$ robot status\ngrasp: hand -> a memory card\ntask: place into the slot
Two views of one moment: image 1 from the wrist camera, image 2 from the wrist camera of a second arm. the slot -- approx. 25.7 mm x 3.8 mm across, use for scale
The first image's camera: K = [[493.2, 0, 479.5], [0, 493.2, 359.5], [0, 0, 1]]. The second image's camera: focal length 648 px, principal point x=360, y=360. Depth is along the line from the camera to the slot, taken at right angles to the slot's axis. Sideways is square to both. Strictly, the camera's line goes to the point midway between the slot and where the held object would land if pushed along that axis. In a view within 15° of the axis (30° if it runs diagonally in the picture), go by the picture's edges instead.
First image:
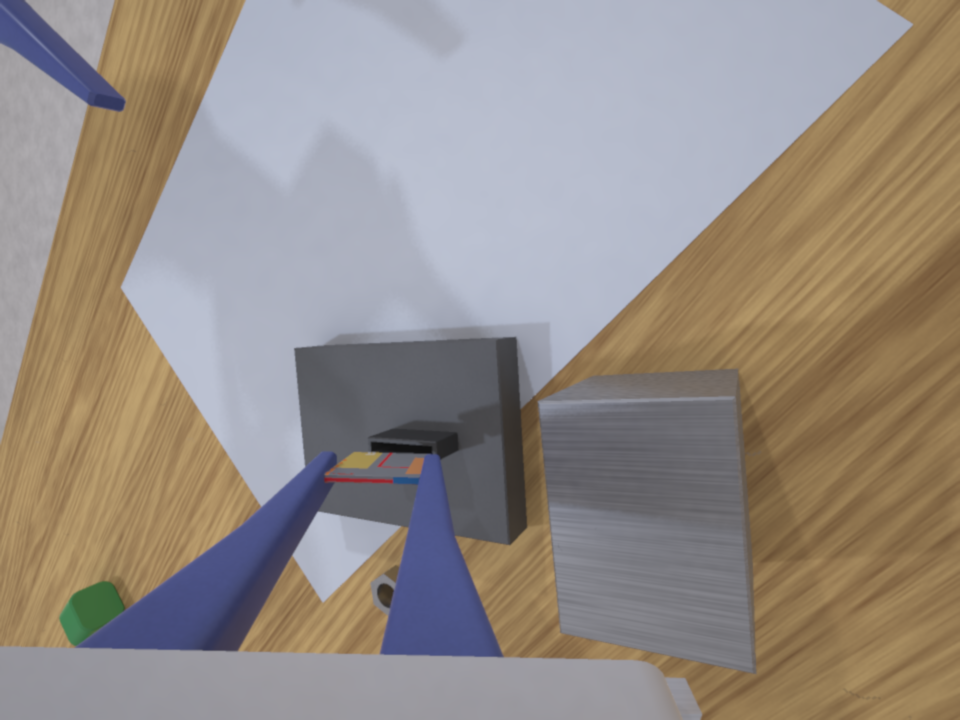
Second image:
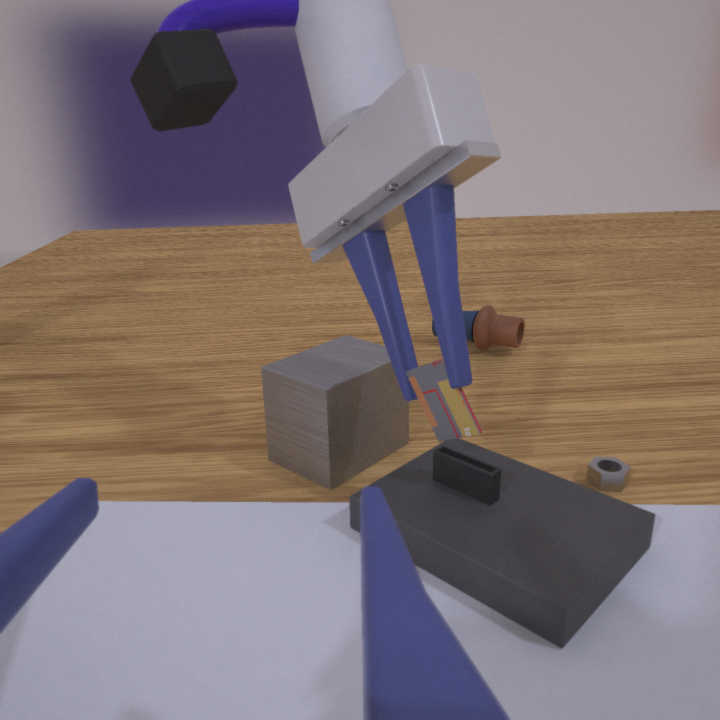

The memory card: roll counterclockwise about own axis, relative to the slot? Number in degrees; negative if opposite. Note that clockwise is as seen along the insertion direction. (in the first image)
-4

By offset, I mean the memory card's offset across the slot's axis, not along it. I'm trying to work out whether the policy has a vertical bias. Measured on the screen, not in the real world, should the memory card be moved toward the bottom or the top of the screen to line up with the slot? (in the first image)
Top

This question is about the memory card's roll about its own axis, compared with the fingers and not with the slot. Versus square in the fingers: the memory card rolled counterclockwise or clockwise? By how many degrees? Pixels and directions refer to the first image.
0°

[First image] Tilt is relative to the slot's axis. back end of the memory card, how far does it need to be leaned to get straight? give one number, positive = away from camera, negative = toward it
+29°

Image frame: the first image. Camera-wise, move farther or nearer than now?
Farther

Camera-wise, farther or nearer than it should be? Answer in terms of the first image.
Nearer
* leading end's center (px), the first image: x=392, y=456
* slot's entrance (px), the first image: x=400, y=449
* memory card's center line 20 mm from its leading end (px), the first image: x=380, y=469
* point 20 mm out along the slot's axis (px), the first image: x=359, y=466
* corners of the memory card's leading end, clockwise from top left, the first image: x=354, y=451, x=430, y=454, x=430, y=460, x=353, y=458
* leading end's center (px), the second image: x=460, y=437
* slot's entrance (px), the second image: x=466, y=459
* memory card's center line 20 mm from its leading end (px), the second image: x=438, y=391
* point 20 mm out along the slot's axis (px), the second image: x=468, y=413
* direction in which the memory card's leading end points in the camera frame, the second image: [0.43, 0.90, 0.05]
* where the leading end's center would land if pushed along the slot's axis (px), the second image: x=459, y=456
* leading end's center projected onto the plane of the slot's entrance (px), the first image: x=408, y=449

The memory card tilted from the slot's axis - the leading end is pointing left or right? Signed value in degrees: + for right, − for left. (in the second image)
27

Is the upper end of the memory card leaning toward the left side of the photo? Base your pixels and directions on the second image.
Yes
